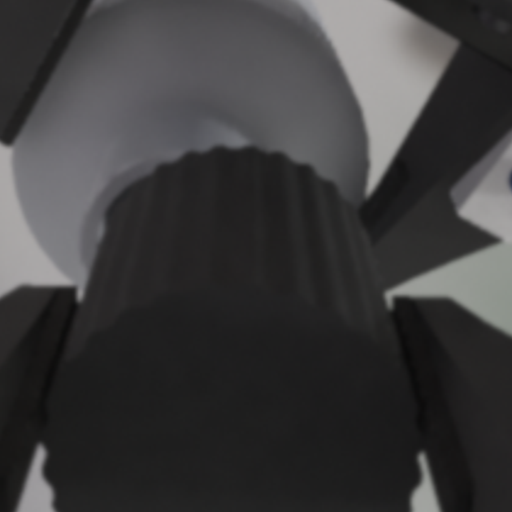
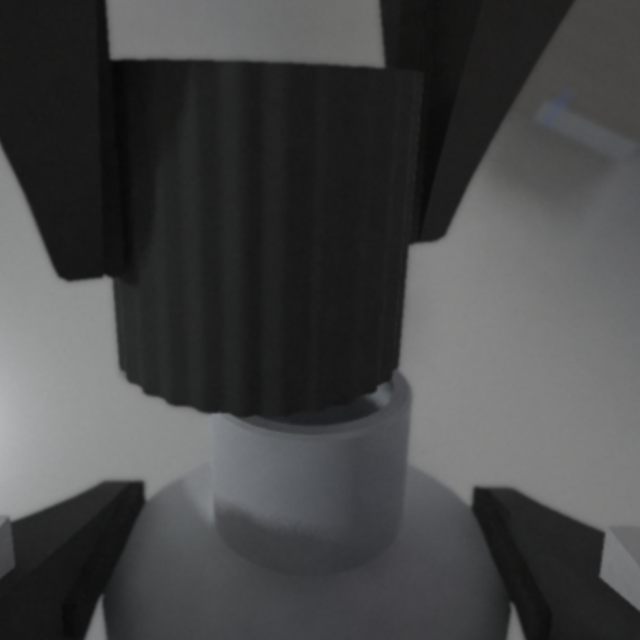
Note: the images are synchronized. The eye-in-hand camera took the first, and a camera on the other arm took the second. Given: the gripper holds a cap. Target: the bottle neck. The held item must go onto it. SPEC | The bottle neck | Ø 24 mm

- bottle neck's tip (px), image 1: (181, 248)
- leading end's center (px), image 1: (235, 274)
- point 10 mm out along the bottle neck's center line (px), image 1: (176, 292)
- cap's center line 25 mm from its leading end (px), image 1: (231, 424)
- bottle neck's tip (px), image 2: (310, 382)
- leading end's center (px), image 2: (261, 348)
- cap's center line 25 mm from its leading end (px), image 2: (262, 112)
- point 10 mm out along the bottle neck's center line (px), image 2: (312, 302)
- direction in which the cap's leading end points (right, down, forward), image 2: [-0.03, 0.95, 0.31]
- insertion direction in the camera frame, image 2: [-0.02, 0.95, 0.32]
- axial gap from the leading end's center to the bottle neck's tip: 5.6 mm
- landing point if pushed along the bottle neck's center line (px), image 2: (262, 393)
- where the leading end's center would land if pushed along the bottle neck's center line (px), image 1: (234, 250)
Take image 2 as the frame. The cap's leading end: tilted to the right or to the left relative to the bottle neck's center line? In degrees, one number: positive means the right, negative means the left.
-1
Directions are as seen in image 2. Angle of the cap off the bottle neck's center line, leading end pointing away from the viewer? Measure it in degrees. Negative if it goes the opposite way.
0
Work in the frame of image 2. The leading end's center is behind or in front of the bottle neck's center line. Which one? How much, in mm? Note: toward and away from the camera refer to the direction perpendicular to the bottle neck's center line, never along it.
in front, 2.7 mm
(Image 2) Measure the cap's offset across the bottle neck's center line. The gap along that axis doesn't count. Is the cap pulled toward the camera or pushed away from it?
pulled
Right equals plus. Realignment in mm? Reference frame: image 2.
5.6 mm
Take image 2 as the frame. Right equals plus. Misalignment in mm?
-5.6 mm
